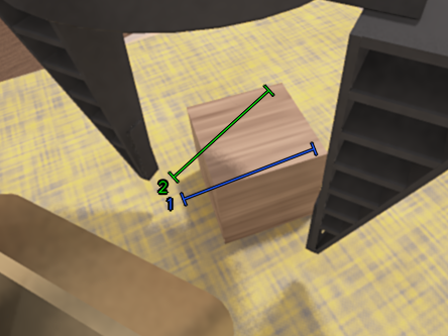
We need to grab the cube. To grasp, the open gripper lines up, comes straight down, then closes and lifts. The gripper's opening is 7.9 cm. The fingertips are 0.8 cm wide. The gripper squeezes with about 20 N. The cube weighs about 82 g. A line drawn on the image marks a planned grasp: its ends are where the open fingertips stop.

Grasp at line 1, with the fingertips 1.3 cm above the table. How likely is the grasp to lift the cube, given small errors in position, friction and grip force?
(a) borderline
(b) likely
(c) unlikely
b
